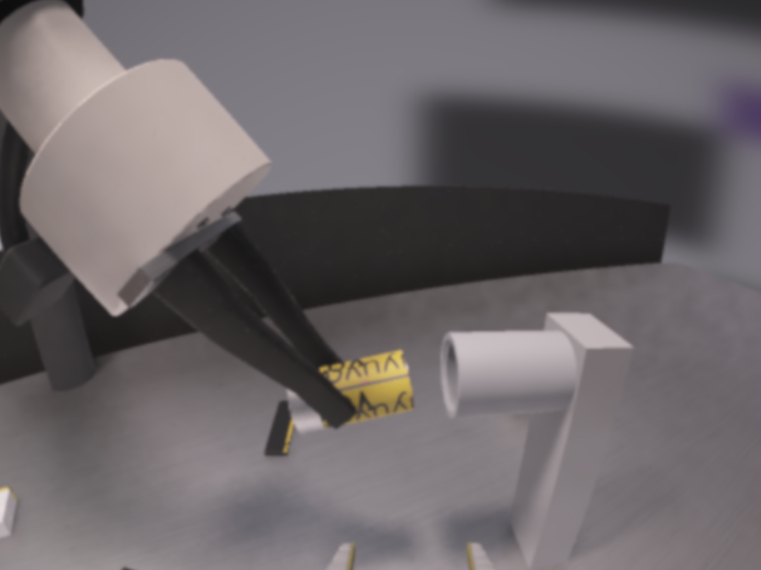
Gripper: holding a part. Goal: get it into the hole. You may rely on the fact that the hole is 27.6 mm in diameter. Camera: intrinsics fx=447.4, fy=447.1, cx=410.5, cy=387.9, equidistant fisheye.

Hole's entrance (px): (449, 375)
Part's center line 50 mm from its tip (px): (294, 404)
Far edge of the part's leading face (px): (406, 379)
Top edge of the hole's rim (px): (447, 343)
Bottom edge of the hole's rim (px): (450, 407)
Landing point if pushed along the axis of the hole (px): (449, 377)
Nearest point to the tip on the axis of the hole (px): (408, 377)
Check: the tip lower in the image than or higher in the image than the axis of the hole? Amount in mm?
Lower, 0.9 mm
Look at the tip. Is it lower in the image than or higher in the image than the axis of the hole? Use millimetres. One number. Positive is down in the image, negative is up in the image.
0.9
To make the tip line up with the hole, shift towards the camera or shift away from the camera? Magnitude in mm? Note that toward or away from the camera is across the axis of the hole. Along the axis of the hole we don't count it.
Can't tell exactly from this view: somewhere between 4.0 mm towards and 9.0 mm away. A closer look or another angle would help.
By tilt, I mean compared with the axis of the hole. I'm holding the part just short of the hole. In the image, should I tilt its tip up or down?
Down
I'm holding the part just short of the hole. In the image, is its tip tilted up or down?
Up
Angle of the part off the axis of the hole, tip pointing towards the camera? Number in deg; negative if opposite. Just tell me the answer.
3.7
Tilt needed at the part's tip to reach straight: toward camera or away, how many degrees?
Away, 3.7°
